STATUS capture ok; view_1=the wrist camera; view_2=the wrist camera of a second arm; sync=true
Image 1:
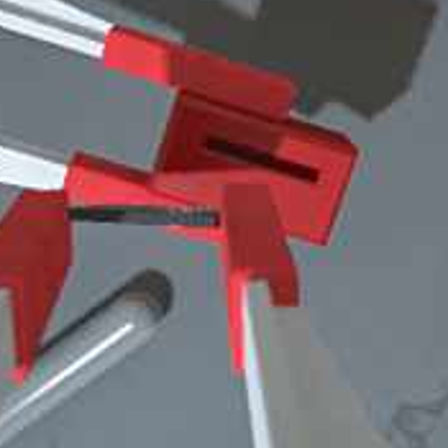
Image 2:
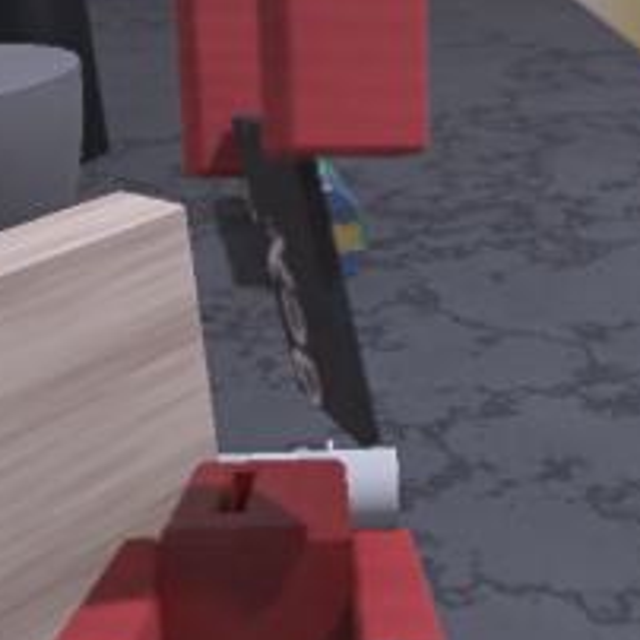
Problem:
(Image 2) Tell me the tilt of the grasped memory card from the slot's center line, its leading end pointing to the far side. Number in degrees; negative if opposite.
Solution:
+12
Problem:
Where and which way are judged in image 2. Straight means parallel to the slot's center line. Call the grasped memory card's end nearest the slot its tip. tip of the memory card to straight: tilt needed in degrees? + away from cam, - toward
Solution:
-12°
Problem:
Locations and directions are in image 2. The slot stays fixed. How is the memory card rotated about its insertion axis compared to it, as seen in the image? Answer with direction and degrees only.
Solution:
counterclockwise 16 degrees
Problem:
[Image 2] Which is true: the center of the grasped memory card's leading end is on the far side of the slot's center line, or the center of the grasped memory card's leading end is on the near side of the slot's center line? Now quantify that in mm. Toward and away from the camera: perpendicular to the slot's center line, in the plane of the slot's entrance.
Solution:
Near side, 15.5 mm
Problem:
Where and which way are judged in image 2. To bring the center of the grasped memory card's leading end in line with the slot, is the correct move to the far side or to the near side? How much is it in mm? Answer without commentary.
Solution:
Far side, 15.5 mm
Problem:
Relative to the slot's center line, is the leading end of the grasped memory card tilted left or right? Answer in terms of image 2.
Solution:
Right
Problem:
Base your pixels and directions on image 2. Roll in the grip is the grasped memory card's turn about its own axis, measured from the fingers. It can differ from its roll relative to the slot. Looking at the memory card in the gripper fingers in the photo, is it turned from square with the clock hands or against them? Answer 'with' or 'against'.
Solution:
with
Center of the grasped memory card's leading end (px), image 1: (172, 211)
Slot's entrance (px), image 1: (262, 160)
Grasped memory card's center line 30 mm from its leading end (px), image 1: (143, 217)
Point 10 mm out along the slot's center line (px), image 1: (266, 172)
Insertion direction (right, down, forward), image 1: [-0.04, -0.21, 0.98]
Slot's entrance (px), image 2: (237, 488)
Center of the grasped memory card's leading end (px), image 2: (336, 413)
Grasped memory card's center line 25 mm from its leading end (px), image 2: (282, 190)
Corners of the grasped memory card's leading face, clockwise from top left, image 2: (298, 387), (314, 382), (381, 444), (362, 450)
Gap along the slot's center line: 11.6 mm
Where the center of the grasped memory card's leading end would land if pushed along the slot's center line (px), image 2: (339, 514)
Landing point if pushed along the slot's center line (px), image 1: (174, 196)
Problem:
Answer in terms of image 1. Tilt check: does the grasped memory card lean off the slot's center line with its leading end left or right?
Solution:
Right
